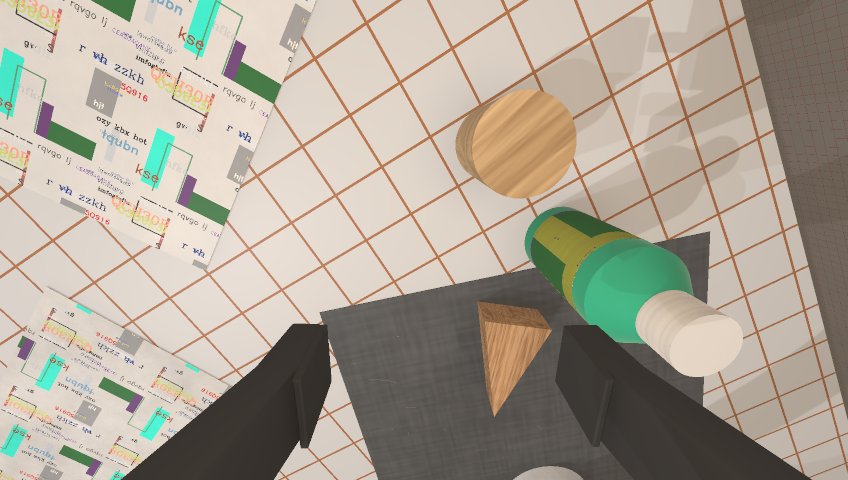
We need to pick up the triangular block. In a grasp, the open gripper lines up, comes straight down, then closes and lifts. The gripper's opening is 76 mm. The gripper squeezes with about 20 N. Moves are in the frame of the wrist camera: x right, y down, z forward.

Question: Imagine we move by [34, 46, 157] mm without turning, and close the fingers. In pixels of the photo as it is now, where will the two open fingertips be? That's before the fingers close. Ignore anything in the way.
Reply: [428, 343] and [522, 343]

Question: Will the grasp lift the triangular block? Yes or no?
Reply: No

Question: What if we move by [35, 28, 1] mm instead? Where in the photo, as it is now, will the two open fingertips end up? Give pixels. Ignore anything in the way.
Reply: [435, 436] and [661, 435]

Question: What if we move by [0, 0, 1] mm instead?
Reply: [331, 351] and [557, 352]

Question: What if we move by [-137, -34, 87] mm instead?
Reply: [139, 245] and [269, 246]

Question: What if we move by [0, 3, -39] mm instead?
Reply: [276, 432] and [633, 430]

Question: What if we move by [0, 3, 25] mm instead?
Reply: [347, 339] and [533, 339]

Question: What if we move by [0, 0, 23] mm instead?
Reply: [346, 333] and [535, 333]

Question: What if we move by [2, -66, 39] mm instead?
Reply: [358, 175] and [527, 178]

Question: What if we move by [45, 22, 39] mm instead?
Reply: [454, 372] and [622, 372]
